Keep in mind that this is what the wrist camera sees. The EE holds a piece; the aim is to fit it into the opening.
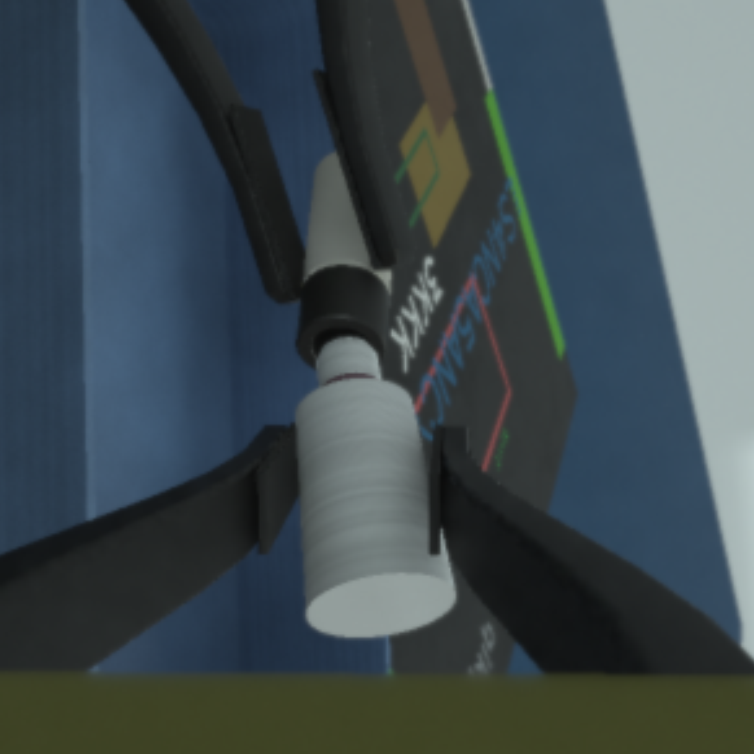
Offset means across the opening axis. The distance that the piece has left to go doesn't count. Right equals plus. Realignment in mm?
-1 mm
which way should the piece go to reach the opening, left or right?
left
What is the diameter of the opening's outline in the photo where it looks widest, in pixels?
59
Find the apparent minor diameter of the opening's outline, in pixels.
40
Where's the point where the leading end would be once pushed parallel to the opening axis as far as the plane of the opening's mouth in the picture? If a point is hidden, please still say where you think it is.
(349, 300)
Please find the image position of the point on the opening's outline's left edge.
(312, 346)
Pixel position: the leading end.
(345, 352)
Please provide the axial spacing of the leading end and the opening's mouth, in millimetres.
9
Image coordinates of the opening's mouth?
(341, 348)
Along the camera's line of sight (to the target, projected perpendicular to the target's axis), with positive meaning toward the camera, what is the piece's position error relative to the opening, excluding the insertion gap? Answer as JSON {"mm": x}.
{"mm": 10}
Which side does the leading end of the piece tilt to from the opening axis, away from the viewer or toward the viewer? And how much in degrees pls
6° toward
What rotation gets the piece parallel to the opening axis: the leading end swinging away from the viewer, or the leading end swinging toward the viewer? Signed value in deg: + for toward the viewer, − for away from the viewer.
-6
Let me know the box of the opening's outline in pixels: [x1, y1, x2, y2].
[312, 328, 370, 368]
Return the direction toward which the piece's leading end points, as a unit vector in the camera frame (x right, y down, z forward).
[-0.16, -0.86, 0.49]
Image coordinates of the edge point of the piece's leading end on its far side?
(343, 366)
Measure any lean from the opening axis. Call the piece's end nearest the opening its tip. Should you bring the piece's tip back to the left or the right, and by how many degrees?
The right, 10°
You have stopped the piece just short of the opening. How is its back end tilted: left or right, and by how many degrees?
Right, 10°
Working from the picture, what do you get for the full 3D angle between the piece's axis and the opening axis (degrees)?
12
